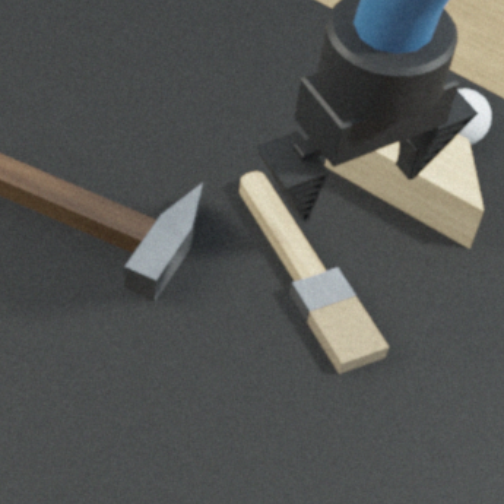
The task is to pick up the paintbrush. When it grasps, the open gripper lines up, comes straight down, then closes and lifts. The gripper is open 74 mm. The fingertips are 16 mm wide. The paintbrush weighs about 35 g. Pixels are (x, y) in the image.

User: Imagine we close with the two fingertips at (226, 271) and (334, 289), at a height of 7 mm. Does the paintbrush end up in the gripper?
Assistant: No.
